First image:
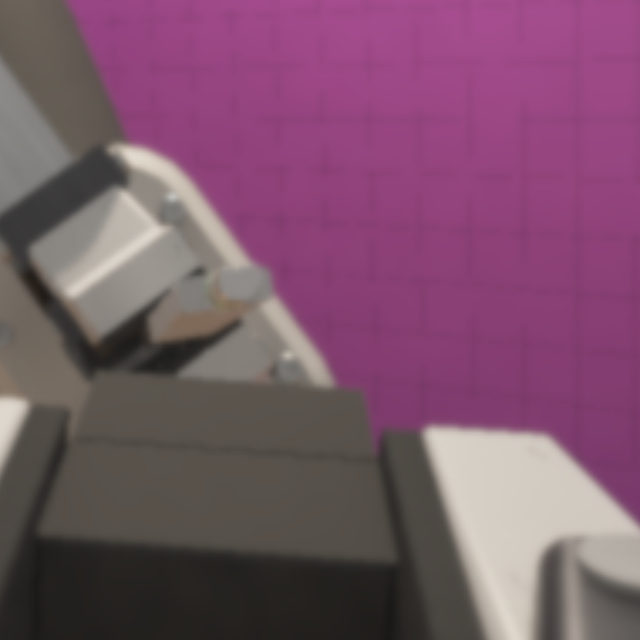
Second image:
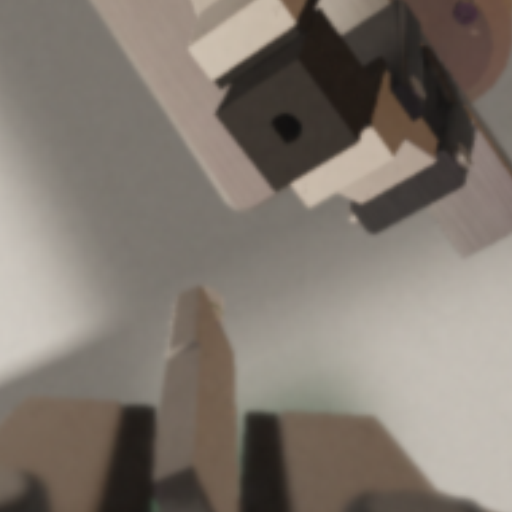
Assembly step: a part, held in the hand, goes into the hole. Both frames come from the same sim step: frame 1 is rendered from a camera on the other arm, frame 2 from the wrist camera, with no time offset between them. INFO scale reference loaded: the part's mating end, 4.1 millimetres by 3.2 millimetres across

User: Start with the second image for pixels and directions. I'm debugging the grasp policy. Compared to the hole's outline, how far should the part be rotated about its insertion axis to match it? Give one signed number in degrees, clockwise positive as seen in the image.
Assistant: -11.6°
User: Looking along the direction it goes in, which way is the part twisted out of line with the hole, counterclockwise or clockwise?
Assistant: It's twisted 11.6° clockwise out of line.
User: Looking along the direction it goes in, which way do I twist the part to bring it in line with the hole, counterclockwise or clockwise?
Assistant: Twist it 11.6° counterclockwise.
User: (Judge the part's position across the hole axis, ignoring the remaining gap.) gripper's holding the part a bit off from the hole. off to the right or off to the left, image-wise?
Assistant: to the left
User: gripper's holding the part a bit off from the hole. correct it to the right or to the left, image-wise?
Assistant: to the right
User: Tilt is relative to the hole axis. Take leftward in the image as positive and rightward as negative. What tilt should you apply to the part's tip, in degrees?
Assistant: -4.8°
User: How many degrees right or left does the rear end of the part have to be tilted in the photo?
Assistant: 4.8° left.
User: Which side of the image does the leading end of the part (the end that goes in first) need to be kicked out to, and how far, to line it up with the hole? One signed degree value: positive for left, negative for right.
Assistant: -4.8°
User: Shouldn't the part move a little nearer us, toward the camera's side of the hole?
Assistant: Yes
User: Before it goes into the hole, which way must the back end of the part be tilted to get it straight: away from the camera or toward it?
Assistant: The back end must be tilted 21.1° away from the camera.
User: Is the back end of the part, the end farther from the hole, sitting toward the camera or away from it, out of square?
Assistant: Toward the camera
